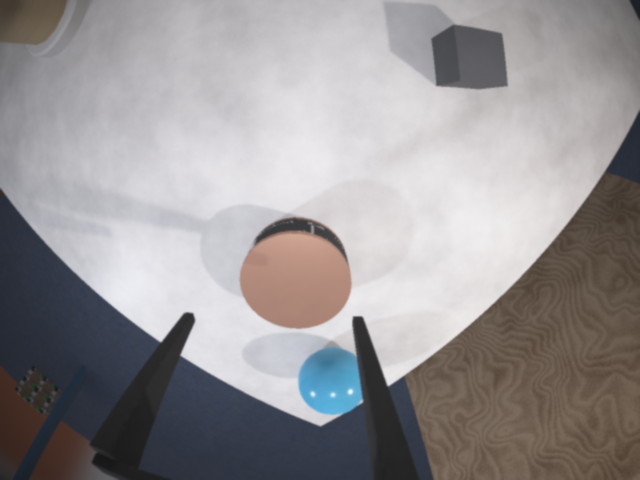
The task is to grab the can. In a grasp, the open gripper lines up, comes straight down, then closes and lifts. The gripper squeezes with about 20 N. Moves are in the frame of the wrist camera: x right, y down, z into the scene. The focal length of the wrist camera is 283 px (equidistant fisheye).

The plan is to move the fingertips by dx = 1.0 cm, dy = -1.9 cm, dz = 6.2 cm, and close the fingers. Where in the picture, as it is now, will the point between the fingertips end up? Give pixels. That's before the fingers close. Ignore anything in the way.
(295, 276)

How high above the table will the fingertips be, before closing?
2.0 cm

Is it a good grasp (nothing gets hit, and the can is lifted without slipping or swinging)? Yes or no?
Yes
